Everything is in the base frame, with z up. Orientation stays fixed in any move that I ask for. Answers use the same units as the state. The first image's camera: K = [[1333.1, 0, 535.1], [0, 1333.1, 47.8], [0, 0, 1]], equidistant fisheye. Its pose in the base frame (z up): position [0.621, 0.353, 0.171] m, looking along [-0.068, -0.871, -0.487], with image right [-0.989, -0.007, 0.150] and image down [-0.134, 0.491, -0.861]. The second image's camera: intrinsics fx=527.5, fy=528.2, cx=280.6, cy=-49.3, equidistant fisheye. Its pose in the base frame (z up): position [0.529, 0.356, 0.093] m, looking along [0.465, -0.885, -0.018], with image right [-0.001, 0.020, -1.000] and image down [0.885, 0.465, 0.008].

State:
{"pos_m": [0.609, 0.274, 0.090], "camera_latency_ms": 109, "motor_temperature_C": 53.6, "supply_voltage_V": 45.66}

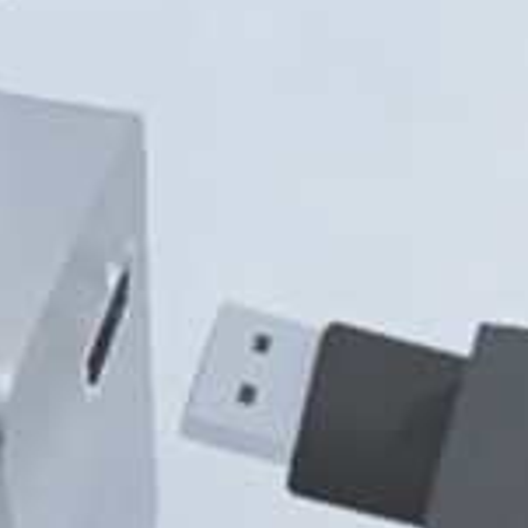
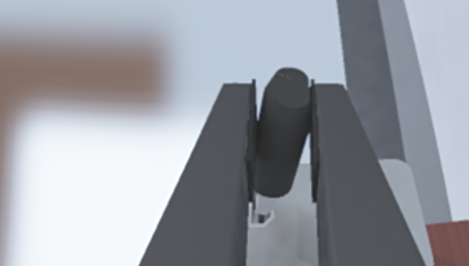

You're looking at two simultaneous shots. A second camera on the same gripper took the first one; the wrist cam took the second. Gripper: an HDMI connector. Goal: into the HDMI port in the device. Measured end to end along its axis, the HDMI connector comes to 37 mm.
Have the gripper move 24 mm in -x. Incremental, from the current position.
[-0.024, 0.000, 0.000]
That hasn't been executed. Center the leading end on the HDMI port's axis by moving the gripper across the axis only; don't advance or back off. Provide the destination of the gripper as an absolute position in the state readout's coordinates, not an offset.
[0.609, 0.271, 0.091]
